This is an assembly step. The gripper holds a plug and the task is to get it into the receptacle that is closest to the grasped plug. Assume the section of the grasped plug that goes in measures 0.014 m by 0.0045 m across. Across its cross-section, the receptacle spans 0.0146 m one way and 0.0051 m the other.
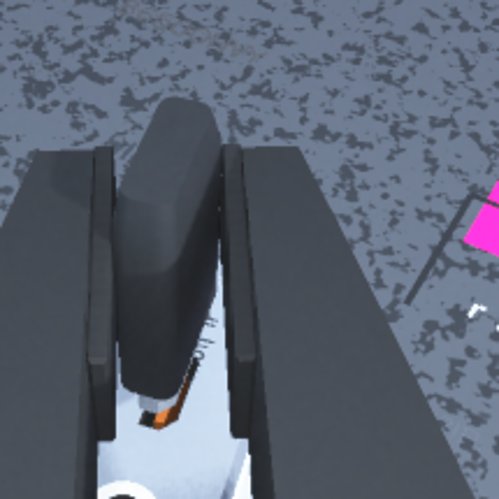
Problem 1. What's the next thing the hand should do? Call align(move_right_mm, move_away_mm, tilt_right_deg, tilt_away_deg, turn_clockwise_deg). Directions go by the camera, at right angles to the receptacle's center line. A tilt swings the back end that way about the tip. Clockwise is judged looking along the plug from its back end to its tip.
align(0.1, 0.0, 0, 0, 0)
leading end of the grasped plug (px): (170,372)
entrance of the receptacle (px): (171,386)
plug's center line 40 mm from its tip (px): (167,177)
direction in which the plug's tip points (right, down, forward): [0.00, 0.66, 0.76]
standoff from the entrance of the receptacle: 3.6 mm
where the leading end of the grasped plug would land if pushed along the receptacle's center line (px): (171,386)
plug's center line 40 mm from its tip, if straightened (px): (167,177)
